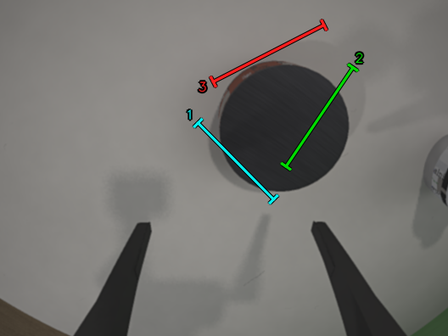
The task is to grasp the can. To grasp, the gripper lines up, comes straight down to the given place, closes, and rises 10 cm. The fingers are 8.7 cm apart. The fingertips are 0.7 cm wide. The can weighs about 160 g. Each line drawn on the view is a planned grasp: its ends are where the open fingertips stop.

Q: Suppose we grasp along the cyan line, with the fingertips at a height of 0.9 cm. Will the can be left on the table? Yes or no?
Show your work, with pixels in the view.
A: Open fingertips: (198, 123) and (273, 199)
Way in: clear.
The fingers overlap it by 2.6 cm from their tips.
They only catch its edge, so the first finger pushes it aside.
Answer: Yes
